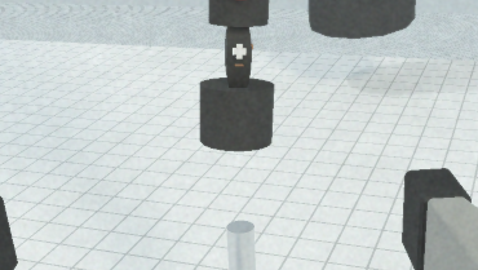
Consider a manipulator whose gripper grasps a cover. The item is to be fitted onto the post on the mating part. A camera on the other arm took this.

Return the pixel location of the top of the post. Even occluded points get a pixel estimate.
(240, 226)
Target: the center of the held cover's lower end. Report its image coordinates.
(235, 141)
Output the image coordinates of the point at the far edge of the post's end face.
(239, 220)
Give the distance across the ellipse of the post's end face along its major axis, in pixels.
28
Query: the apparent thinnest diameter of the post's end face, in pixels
13
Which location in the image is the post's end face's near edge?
(240, 233)
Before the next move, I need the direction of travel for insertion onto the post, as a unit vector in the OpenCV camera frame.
[0.05, 0.84, 0.53]
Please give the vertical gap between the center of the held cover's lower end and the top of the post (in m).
0.0220
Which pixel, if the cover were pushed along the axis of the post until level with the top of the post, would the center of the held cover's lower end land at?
(240, 235)
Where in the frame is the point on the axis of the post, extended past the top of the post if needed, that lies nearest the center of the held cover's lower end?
(235, 134)
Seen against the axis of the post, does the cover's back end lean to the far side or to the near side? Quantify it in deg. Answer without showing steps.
6° to the far side
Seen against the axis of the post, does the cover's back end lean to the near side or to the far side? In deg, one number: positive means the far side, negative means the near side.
6
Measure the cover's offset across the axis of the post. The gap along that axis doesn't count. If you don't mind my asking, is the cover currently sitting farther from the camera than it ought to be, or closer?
closer
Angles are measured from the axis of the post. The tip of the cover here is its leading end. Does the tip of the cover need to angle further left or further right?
Further right
